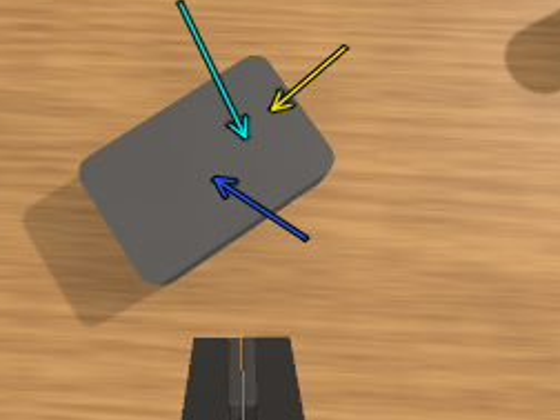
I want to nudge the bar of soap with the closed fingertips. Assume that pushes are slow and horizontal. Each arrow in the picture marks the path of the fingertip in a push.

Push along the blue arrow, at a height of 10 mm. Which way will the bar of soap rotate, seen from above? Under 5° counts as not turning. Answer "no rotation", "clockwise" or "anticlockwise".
no rotation
